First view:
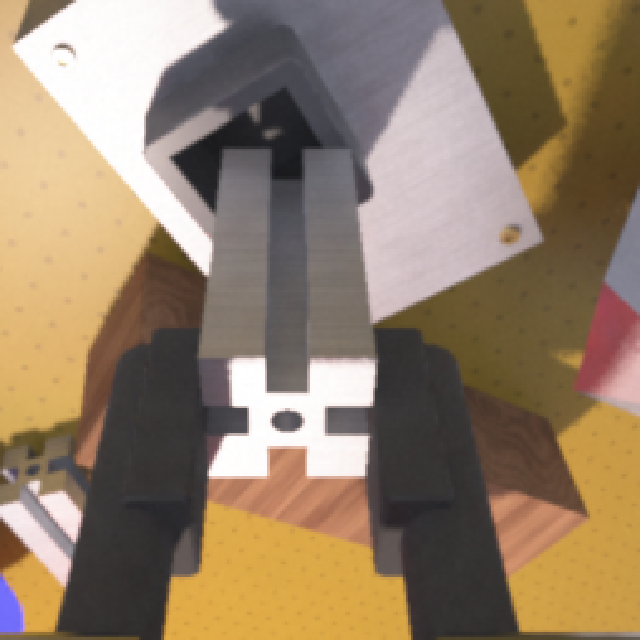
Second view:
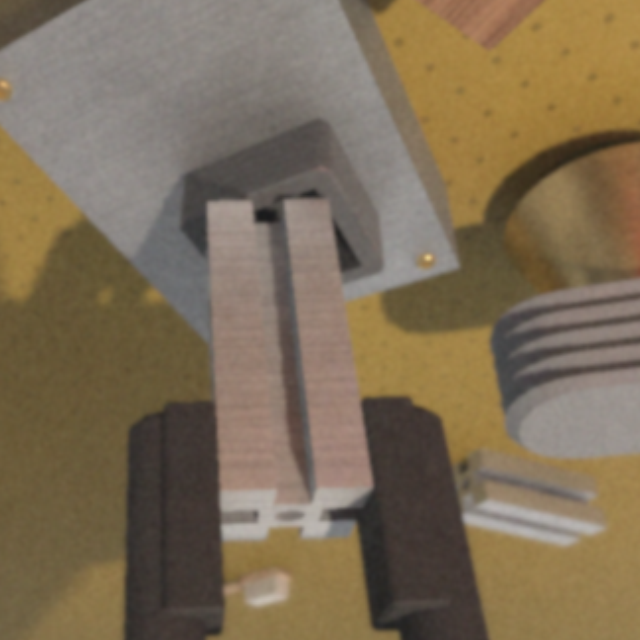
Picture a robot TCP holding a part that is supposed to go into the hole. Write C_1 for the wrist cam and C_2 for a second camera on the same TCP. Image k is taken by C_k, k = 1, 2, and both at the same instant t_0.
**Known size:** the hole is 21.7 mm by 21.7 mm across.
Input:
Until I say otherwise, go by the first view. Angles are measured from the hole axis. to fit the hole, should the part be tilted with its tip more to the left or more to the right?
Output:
left
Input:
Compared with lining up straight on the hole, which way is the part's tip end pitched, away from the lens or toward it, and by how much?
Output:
Away from the lens, 3.2°
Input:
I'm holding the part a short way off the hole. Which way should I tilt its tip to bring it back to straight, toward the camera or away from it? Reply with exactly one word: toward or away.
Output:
toward
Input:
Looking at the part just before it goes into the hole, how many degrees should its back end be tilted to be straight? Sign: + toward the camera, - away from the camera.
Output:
-3.2°
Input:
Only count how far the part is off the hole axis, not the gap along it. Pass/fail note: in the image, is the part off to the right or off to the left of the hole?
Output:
Off to the right
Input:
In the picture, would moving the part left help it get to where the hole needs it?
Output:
Yes
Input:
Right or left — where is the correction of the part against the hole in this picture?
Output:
Left
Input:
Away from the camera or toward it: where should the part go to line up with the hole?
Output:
Toward it
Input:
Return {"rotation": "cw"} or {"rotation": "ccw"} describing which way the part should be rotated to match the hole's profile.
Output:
{"rotation": "ccw"}
